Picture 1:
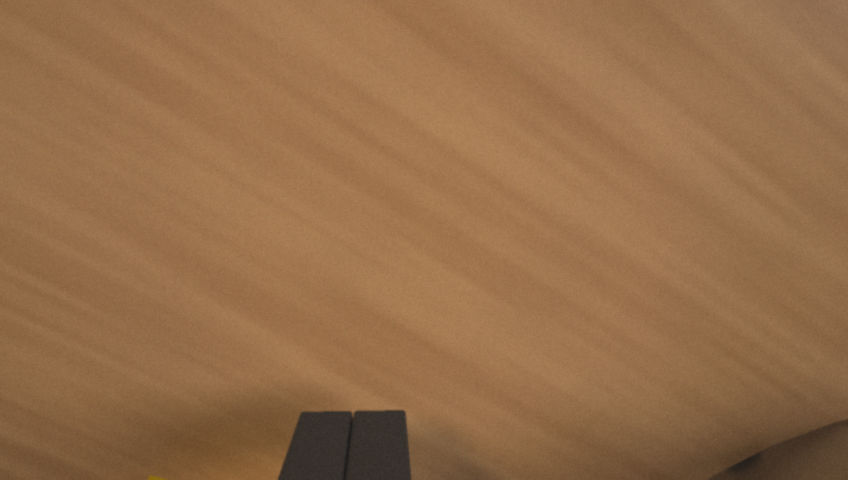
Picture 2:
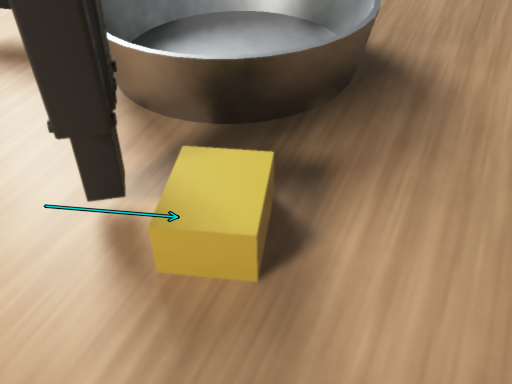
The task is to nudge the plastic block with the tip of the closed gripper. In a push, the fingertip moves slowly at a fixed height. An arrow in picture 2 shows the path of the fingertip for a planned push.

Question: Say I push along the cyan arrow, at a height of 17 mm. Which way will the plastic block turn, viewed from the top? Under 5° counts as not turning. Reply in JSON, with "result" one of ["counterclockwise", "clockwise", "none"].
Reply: {"result": "counterclockwise"}
